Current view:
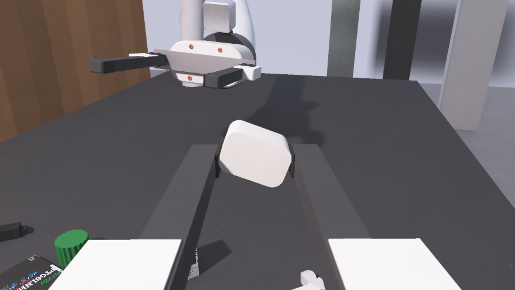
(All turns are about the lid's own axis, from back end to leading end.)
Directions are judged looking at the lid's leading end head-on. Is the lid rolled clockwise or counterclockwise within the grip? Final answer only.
counterclockwise

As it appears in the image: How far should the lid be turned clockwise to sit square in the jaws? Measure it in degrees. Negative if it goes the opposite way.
-20
